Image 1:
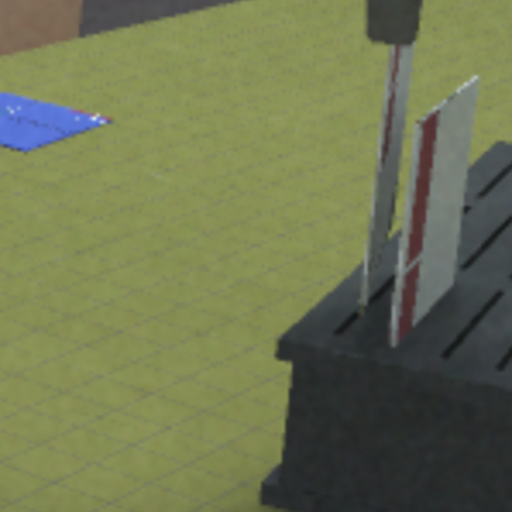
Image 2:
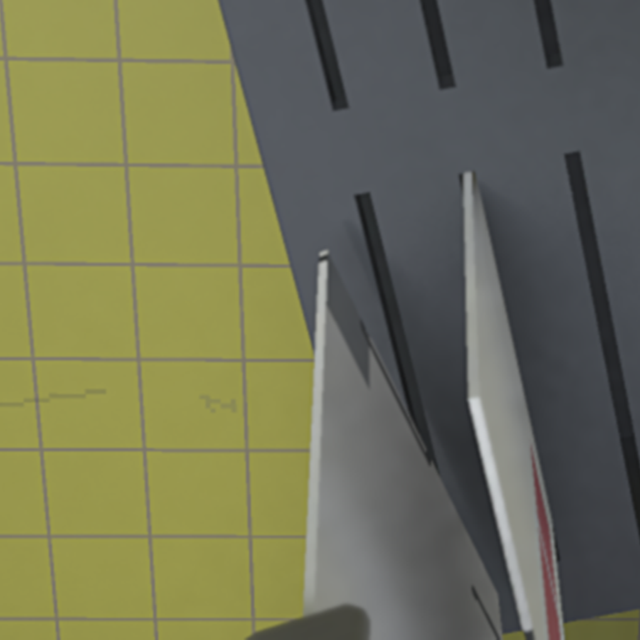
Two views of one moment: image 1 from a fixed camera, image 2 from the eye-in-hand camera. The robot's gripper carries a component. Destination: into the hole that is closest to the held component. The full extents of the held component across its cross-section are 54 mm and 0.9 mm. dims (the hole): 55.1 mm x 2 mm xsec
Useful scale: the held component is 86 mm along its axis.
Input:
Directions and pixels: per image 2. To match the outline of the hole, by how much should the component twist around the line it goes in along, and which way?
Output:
Clockwise, 9°.

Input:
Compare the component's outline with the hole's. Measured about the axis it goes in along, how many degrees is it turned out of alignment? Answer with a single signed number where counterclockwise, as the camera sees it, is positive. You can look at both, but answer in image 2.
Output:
+9 degrees

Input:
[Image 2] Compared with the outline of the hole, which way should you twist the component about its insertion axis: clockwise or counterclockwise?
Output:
Twist it clockwise.

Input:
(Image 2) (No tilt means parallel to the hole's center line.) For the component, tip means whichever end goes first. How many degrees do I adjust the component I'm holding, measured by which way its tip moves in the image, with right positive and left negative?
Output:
3°

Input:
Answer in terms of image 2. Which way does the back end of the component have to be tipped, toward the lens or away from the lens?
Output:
Toward the lens

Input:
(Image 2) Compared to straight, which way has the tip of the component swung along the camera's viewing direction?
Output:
Toward the camera

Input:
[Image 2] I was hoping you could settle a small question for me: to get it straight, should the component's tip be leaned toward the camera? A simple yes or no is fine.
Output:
No
